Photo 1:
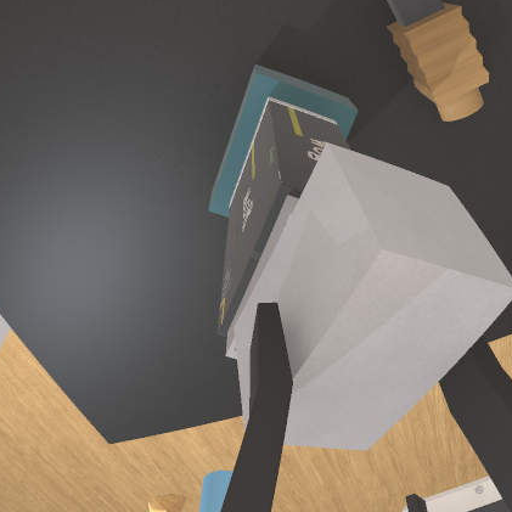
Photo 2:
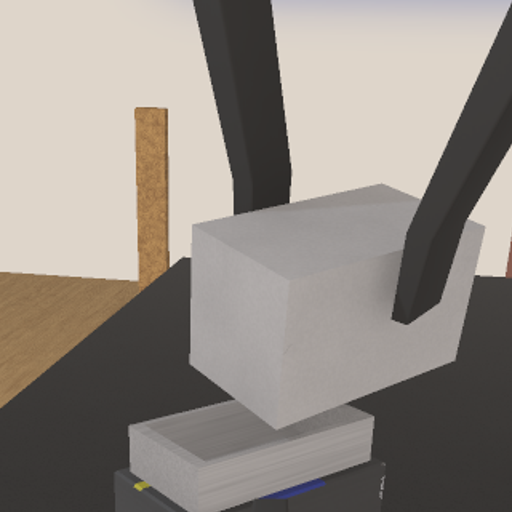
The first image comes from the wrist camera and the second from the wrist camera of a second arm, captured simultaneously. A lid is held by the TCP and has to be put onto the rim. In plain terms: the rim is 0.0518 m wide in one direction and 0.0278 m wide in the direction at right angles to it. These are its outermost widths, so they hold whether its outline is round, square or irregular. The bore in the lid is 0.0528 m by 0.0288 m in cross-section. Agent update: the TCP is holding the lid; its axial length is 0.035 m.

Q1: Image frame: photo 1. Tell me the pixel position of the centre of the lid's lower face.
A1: (336, 261)

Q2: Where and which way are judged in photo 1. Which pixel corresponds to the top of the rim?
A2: (300, 306)

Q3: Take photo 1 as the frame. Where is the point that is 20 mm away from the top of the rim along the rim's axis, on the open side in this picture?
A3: (305, 353)

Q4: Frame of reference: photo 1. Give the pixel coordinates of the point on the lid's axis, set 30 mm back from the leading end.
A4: (369, 357)

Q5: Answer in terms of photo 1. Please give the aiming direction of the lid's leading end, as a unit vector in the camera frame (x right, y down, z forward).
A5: [0.00, -0.68, 0.73]

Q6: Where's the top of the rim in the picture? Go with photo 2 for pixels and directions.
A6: (254, 420)

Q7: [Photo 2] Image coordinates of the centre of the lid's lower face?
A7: (324, 363)

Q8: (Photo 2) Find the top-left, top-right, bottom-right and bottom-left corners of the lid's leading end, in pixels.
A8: (189, 365), (363, 310), (454, 361), (275, 431)

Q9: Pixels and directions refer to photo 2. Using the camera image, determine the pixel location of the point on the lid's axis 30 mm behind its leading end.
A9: (339, 246)

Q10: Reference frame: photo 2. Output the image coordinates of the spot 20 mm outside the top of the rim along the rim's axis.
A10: (257, 338)

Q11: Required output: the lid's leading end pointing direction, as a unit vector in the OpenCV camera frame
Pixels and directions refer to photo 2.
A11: [-0.05, 0.80, 0.60]

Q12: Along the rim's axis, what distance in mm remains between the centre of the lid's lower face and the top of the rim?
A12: 10.0 mm

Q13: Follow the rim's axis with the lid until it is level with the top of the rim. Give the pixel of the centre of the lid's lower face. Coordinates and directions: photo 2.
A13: (322, 401)

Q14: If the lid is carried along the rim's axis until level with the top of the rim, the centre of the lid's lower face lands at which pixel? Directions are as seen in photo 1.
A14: (331, 241)

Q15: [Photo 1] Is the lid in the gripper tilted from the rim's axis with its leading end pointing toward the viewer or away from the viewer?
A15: toward

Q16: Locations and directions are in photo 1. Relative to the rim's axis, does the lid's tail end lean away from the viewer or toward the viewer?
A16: away

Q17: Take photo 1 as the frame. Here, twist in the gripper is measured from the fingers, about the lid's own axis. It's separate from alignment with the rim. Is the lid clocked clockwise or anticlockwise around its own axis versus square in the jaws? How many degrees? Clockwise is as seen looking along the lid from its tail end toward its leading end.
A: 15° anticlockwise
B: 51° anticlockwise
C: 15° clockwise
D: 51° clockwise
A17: C

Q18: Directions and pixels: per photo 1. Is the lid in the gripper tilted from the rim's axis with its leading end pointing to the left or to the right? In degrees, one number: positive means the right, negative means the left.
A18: -5

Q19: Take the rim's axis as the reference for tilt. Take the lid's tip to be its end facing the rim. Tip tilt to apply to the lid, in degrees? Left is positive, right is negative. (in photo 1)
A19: -5°

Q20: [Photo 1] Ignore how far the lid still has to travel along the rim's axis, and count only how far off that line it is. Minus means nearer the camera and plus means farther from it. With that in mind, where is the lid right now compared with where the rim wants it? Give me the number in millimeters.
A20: -19.2 mm

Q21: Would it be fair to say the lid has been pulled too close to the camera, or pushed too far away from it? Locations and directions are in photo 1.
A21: pulled
